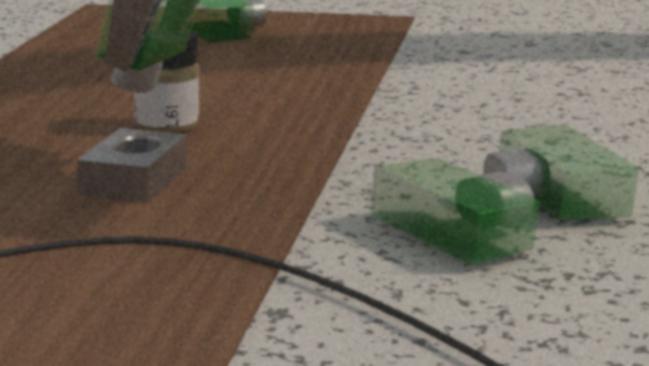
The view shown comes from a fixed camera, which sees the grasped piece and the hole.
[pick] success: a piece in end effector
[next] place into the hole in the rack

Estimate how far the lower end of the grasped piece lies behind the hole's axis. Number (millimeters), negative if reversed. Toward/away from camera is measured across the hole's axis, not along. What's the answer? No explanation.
+1.4
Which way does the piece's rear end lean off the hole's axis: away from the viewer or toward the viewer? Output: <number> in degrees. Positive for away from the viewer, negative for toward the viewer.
-1
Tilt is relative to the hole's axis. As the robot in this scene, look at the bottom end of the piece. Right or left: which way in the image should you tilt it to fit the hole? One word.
right
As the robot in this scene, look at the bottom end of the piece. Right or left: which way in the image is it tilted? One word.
left
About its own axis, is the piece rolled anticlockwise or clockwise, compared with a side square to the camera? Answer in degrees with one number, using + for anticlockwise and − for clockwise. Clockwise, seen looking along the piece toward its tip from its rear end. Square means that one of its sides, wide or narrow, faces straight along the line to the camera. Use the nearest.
-17
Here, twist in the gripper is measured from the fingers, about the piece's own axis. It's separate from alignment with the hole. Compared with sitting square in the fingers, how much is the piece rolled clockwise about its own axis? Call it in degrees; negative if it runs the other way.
+2
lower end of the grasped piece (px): (133, 84)
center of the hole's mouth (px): (137, 144)
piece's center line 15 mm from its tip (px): (143, 48)
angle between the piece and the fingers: 7°
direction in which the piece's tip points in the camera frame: [-0.23, 0.87, 0.44]
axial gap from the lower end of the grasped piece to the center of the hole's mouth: 24.2 mm
